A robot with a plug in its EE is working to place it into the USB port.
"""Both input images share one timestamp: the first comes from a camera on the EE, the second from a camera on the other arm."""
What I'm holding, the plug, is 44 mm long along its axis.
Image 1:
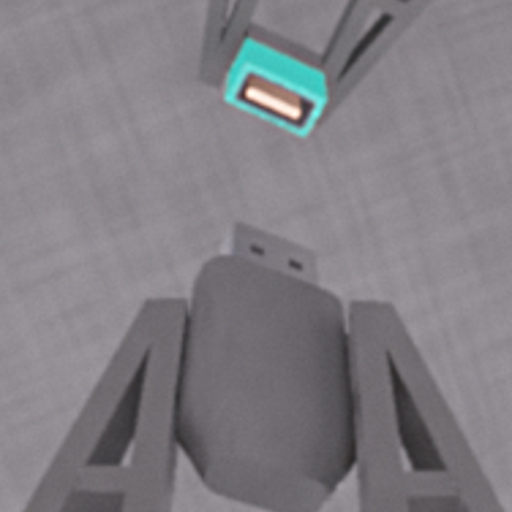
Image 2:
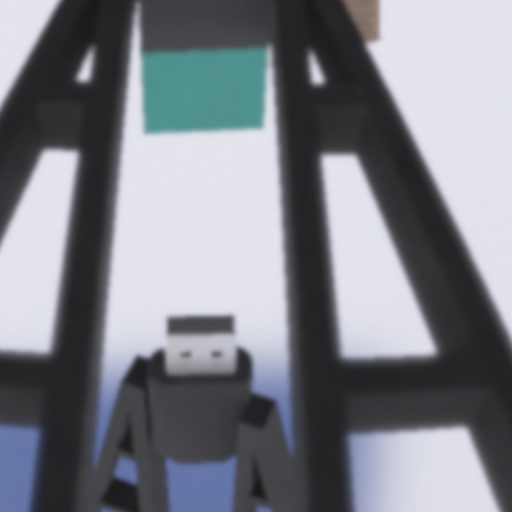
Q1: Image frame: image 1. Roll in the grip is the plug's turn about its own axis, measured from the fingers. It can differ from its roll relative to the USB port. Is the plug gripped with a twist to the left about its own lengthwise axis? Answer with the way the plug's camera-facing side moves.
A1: No
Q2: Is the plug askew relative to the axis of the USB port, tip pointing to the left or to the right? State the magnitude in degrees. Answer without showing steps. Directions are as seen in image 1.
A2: 0°
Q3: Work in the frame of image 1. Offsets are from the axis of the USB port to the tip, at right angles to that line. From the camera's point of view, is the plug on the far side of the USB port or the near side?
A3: The far side
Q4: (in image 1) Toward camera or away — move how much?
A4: 2 mm toward the camera.
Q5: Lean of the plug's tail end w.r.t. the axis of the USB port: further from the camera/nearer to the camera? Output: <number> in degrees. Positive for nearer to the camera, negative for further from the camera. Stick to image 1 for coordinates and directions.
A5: 0
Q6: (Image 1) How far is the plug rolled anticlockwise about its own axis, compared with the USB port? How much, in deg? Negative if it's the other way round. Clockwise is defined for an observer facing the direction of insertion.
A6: +2
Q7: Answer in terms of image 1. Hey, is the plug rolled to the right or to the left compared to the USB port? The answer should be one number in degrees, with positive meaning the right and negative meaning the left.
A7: -2
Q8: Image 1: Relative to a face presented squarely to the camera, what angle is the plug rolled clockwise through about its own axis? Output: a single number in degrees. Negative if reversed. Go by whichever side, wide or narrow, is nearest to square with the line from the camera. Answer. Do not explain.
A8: +24
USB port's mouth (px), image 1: [275, 100]
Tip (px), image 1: [269, 248]
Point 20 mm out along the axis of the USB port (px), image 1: [275, 149]
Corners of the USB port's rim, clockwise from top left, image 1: [249, 73], [314, 103], [301, 127], [237, 97]
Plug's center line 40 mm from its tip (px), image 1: [266, 456]
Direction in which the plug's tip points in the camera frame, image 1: [0.04, -0.60, 0.80]
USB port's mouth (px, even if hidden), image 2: [201, 114]
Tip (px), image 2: [200, 324]
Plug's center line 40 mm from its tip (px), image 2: [200, 441]
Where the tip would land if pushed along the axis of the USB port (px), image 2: [201, 105]
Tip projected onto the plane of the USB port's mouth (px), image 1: [271, 109]
